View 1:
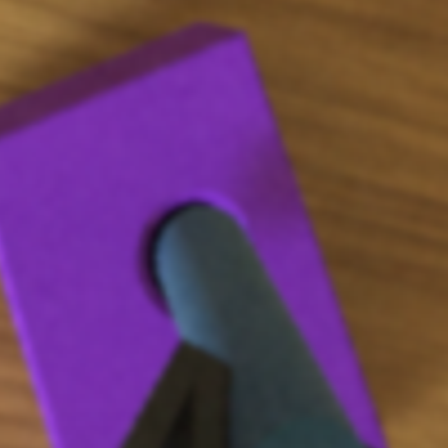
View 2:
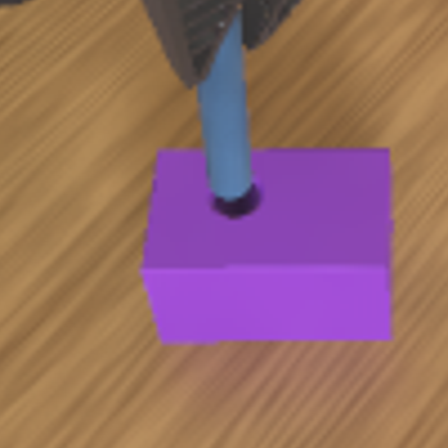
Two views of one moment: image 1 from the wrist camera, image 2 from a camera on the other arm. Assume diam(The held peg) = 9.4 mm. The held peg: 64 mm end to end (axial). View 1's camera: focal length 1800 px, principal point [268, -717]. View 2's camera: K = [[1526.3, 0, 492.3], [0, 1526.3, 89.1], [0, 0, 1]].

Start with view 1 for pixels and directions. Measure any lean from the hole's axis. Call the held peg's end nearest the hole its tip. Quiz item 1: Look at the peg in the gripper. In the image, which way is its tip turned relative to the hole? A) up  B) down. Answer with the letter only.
A
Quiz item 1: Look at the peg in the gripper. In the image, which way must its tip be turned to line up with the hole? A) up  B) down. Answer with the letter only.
B
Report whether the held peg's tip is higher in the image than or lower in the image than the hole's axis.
Higher
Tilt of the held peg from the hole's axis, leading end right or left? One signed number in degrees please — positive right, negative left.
+3
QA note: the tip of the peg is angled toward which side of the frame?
Right
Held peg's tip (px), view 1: [204, 256]
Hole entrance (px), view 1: [195, 255]
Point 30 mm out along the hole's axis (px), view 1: [249, 308]
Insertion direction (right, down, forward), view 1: [-0.20, 0.34, 0.92]
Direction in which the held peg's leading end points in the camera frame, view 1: [-0.15, 0.26, 0.95]
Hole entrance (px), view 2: [235, 194]
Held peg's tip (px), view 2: [230, 179]
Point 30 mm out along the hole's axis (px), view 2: [220, 110]
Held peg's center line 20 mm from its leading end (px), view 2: [225, 129]
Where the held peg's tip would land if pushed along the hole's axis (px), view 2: [232, 193]
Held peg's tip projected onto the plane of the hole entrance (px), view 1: [195, 248]
